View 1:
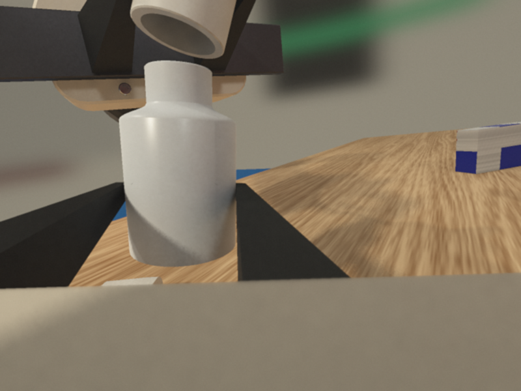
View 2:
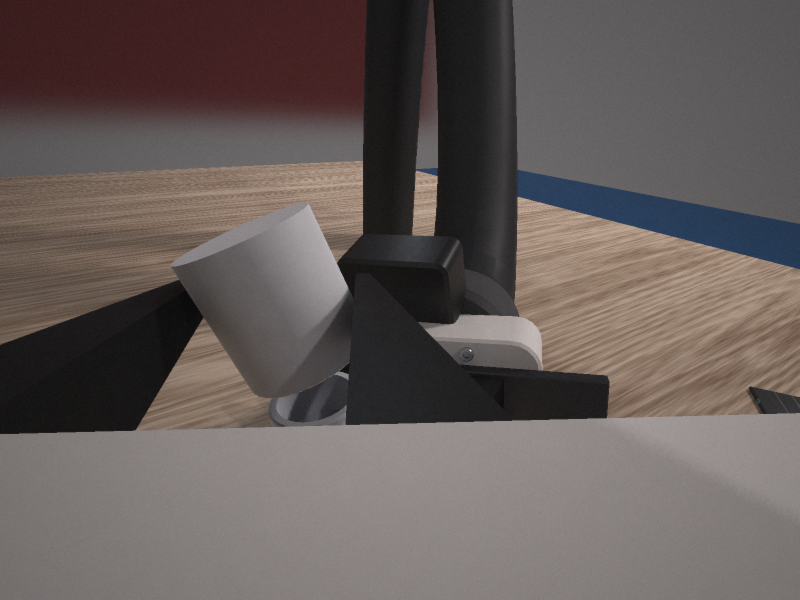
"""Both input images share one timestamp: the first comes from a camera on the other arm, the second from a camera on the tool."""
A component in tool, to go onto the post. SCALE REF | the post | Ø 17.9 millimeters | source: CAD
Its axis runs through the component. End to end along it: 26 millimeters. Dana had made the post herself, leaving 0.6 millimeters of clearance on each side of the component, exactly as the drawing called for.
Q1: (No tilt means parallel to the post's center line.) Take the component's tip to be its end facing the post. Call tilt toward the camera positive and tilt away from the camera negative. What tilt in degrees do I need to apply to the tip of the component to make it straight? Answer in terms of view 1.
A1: -3°
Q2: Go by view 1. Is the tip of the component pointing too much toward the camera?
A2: Yes
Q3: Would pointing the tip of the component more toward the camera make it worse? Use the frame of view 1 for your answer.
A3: Yes
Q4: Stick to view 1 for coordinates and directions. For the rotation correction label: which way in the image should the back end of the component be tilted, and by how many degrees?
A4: Left, 15°
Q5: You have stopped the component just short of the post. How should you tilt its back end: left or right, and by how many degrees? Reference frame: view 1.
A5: Left, 15°
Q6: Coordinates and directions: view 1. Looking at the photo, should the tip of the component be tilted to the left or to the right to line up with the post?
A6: To the right.
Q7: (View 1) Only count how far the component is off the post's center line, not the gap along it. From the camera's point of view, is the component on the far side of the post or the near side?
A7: The near side
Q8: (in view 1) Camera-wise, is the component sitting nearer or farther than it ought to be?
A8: nearer
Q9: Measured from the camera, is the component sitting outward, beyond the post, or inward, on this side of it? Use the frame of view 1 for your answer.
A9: Inward
